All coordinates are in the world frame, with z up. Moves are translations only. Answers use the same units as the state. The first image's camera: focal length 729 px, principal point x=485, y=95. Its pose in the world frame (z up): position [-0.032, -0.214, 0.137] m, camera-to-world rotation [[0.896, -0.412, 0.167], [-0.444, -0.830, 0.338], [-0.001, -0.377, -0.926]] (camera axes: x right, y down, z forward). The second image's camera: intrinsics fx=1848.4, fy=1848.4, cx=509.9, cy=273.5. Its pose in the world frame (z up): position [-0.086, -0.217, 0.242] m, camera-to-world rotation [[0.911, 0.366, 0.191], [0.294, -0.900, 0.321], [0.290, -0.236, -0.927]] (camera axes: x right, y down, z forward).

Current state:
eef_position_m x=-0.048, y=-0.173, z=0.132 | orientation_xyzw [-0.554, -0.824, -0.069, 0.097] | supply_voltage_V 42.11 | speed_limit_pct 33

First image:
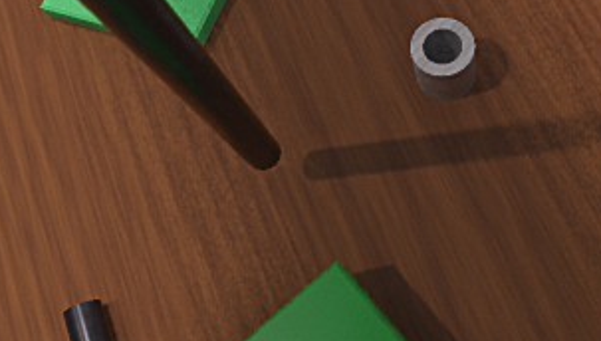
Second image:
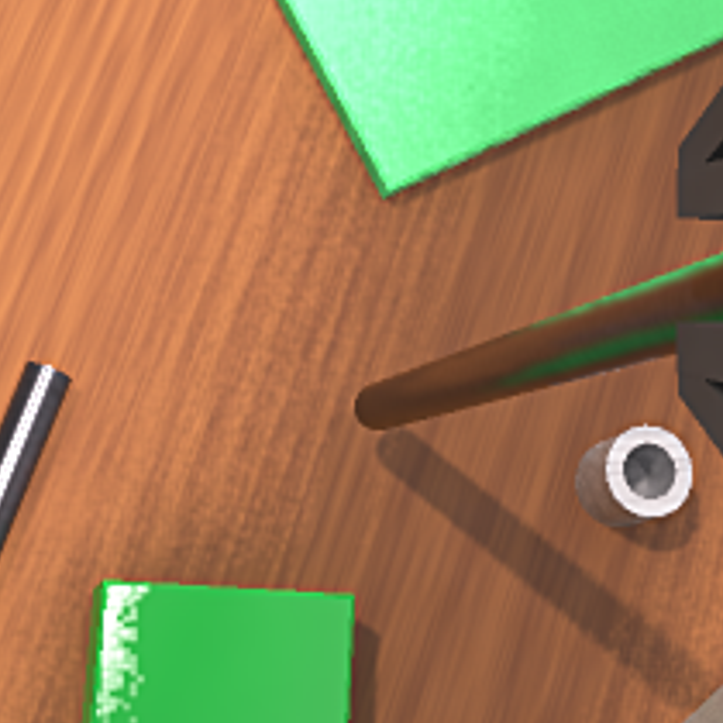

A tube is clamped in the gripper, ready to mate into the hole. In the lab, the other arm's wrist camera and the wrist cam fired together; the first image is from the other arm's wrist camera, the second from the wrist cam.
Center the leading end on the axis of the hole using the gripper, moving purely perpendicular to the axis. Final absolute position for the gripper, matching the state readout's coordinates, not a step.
x=-0.011, y=-0.168, z=0.132
